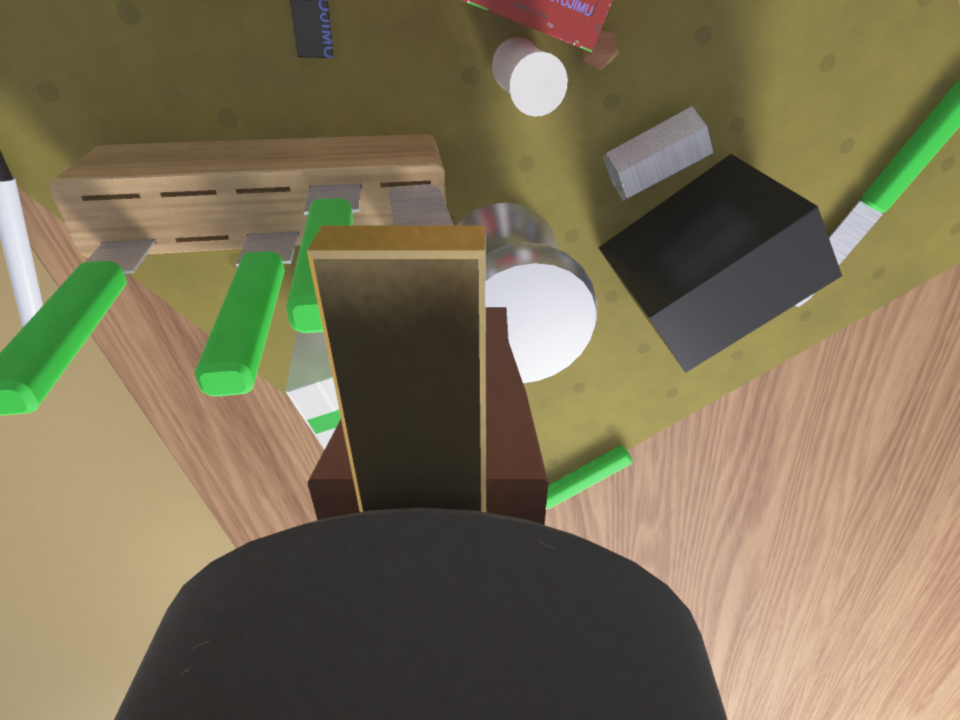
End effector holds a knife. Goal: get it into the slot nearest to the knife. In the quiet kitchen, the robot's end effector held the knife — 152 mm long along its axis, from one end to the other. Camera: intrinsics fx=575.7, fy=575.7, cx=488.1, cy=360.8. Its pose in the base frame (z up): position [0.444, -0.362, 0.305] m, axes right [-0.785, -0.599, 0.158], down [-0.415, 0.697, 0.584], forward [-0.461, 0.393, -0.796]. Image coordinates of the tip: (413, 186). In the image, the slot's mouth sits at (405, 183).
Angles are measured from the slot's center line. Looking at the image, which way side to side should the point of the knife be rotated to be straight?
Right
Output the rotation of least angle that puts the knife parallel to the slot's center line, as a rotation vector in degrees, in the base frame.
[-1, 1, 0]
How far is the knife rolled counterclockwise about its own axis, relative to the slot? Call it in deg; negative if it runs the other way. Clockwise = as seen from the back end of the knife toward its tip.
1
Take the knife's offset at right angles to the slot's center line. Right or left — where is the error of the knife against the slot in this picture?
Right
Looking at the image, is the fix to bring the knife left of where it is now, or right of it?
The fix is to bring it left.
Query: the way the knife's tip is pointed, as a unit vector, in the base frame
[0.02, 0.03, -1.00]
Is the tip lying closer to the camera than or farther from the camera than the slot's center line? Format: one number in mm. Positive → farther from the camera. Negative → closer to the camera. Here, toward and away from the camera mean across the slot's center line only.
-2.1
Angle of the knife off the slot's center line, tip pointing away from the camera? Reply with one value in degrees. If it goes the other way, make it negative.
0
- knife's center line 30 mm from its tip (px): (419, 211)
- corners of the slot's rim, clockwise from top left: (379, 182), (431, 180), (431, 185), (380, 187)
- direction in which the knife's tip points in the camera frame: [-0.19, -0.58, 0.80]
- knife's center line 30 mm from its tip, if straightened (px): (417, 212)
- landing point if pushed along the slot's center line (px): (411, 178)
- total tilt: 2 degrees
